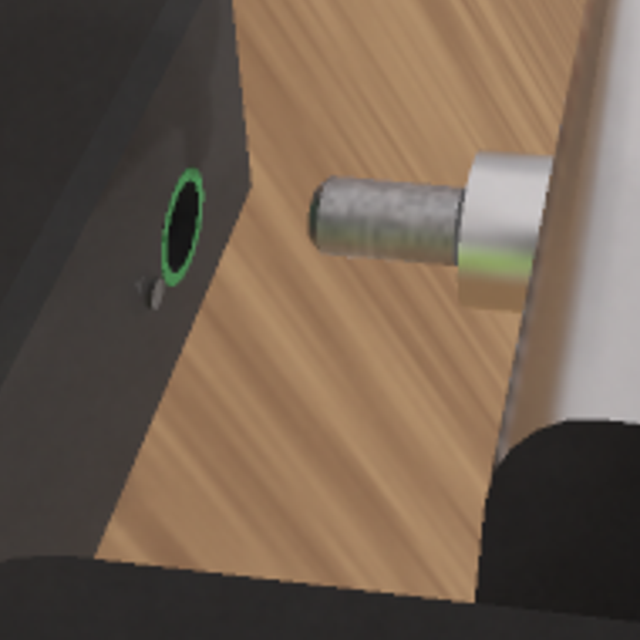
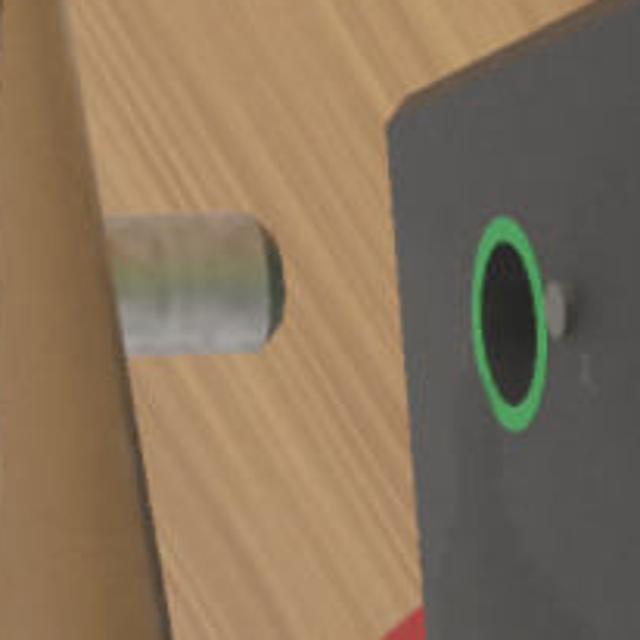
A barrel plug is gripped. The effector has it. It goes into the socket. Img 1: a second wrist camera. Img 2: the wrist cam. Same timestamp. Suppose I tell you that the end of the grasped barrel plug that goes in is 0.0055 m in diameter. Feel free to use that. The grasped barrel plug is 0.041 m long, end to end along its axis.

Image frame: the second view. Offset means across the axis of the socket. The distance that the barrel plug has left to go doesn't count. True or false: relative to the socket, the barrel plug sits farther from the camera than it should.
True
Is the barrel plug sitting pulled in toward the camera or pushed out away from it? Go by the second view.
Pushed out away from the camera, 5 mm.
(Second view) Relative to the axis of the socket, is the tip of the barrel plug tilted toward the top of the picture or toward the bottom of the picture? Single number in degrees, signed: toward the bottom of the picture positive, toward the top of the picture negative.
-2
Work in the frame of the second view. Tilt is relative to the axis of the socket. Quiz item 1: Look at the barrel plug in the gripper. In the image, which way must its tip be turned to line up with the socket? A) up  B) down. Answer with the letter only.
B
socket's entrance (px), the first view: (182, 226)
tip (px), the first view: (315, 213)
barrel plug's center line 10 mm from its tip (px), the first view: (458, 226)
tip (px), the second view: (271, 280)
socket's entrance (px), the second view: (509, 323)
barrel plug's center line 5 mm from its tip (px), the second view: (144, 284)
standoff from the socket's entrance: 8 mm
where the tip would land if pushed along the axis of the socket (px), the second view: (466, 280)
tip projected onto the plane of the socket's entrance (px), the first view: (206, 200)
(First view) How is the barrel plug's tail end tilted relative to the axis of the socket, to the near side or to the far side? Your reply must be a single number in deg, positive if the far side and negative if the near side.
-1
